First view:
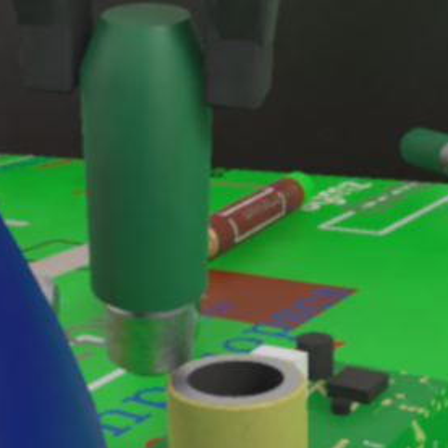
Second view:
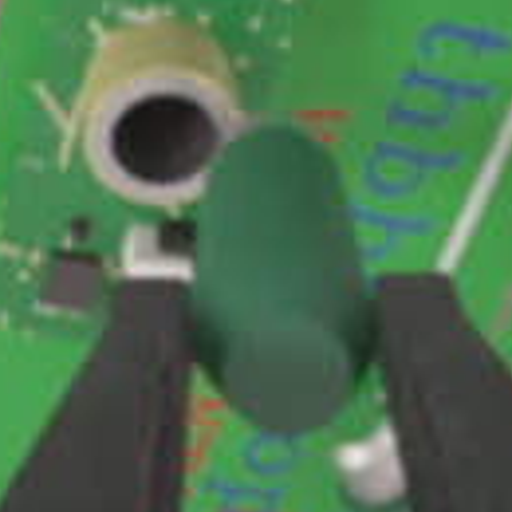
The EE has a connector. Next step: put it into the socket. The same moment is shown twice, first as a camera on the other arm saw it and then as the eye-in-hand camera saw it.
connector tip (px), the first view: (149, 358)
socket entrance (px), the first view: (235, 378)
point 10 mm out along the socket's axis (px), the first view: (233, 315)
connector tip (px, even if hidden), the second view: (270, 153)
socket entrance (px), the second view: (163, 139)
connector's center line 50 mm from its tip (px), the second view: (285, 353)
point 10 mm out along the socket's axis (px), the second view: (168, 183)
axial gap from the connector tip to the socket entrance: 1.3 mm
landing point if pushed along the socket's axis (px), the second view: (269, 147)
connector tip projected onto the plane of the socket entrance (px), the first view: (150, 366)
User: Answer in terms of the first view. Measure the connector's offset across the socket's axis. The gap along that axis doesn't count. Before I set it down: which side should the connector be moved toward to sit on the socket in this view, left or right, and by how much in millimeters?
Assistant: Right, 13.0 millimeters
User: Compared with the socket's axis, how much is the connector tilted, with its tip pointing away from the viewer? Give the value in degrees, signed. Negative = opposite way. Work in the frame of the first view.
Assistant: 14
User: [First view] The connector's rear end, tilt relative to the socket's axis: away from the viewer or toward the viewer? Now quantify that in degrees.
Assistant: toward, 14°
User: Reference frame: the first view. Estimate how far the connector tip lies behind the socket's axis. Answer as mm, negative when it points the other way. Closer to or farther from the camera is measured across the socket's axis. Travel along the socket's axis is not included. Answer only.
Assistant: 6.3
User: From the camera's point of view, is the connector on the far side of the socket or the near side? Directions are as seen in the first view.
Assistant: The far side
